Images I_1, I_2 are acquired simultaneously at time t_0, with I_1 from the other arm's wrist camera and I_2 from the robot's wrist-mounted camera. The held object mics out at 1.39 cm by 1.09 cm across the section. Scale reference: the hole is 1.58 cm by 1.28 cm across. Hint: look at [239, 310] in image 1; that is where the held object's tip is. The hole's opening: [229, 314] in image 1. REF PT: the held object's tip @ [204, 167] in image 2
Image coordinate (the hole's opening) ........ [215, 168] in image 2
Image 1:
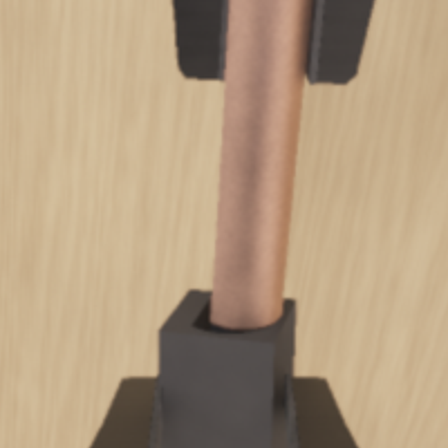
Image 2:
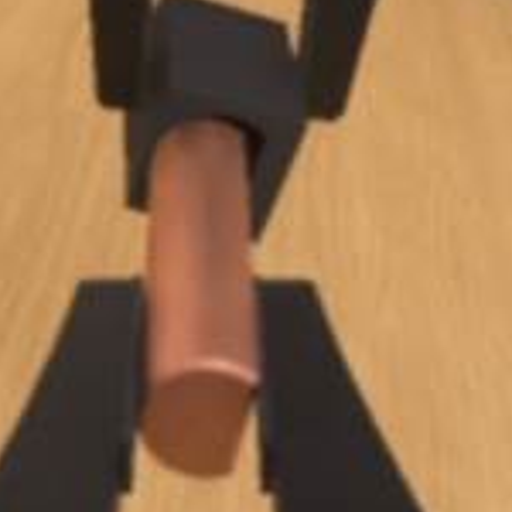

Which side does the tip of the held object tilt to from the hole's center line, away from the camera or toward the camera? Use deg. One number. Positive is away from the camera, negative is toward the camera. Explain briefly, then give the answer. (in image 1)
Tip at [239, 310]
30 mm back along its center line: [252, 134]
If it were straight, that would be at [241, 127]
The difference has a component of 5.2 px toward the camera
At about 1.64 px/mm, that's 5.2 / 1.64 = 3.2 mm
Its rear end leans asin(3.2 / 30) = 6° that way, so its tip points away from the camera
So: +6
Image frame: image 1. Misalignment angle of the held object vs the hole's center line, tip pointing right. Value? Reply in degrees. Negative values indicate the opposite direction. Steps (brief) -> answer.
Tip at [239, 310]
30 mm back along its center line: [252, 134]
If it were straight, that would be at [241, 127]
The difference has a component of 11.1 px right
At about 6.66 px/mm, that's 11.1 / 6.66 = 1.7 mm
Its rear end leans asin(1.7 / 30) = 3° that way, so its tip points left
So: -3
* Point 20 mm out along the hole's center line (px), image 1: [230, 196]
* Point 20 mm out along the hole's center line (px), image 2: [224, 249]
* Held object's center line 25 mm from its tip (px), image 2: [205, 252]
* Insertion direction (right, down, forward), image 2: [-0.07, -0.56, 0.82]
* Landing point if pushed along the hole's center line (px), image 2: [204, 164]
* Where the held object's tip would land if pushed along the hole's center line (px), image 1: [239, 315]
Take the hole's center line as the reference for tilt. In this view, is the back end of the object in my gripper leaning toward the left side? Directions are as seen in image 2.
Yes
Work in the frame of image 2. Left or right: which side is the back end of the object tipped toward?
Left
